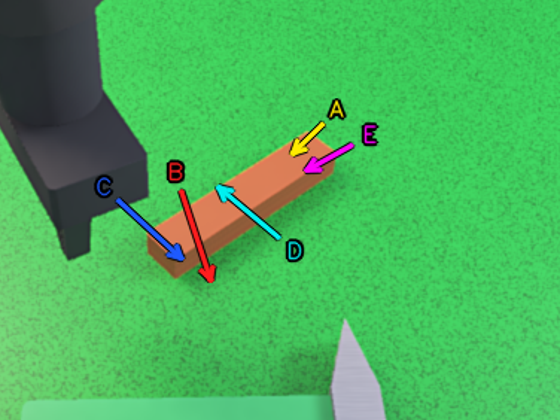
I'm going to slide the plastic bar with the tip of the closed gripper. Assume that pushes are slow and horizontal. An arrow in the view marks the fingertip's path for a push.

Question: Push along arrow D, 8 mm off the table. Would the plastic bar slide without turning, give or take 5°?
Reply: No.
